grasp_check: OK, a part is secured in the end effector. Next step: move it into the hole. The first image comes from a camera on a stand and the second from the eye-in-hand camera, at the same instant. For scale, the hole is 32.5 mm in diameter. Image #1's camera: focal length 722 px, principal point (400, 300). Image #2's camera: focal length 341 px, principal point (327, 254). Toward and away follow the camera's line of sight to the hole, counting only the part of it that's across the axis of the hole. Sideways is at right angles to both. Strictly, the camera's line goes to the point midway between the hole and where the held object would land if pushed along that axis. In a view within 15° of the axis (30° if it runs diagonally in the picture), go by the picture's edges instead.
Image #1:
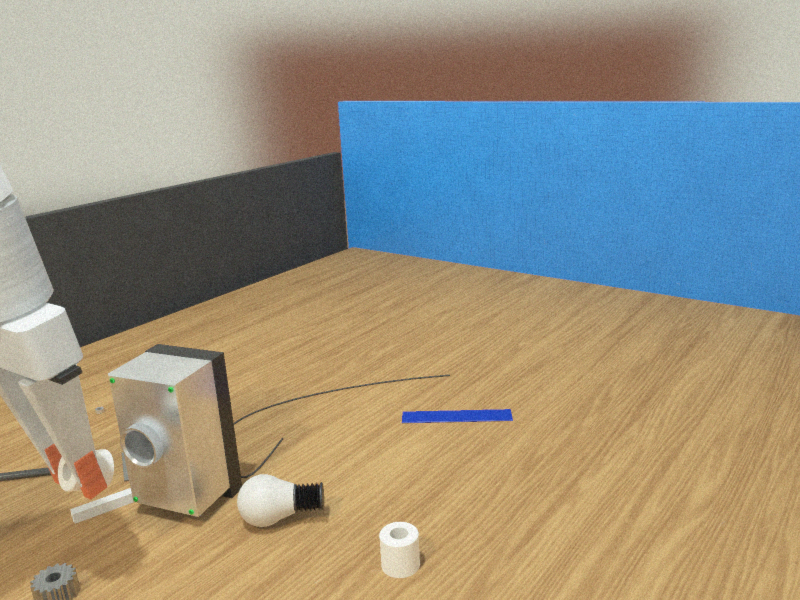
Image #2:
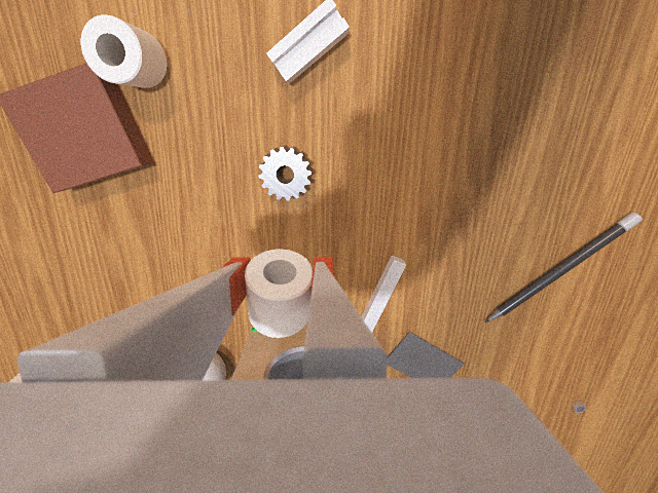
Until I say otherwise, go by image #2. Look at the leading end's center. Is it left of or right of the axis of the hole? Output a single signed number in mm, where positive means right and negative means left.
1.6

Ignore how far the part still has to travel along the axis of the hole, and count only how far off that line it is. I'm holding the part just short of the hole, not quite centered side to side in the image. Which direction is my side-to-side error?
Rightward.

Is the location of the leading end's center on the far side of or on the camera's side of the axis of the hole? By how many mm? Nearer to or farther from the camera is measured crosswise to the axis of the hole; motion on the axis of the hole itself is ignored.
Camera's side, 2.3 mm

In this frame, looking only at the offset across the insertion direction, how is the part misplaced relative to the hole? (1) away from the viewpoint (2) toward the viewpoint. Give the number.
2

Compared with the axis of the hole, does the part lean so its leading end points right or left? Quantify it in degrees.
Left, 11°

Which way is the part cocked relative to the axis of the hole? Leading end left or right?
Left

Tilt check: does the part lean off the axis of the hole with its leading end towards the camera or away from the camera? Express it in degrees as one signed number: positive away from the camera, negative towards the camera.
28

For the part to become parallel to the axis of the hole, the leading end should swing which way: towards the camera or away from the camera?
Towards
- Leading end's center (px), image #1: (103, 468)
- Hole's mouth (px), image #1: (137, 448)
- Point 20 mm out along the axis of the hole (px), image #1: (121, 459)
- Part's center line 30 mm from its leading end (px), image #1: (69, 471)
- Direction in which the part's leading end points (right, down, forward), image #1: [0.63, 0.12, 0.77]
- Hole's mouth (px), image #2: (294, 366)
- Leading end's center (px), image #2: (279, 311)
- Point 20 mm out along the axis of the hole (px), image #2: (285, 338)
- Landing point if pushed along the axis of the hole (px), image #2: (297, 368)
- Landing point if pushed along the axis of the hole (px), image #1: (135, 446)

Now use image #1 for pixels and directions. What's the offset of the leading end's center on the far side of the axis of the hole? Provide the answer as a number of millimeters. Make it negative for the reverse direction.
0.7
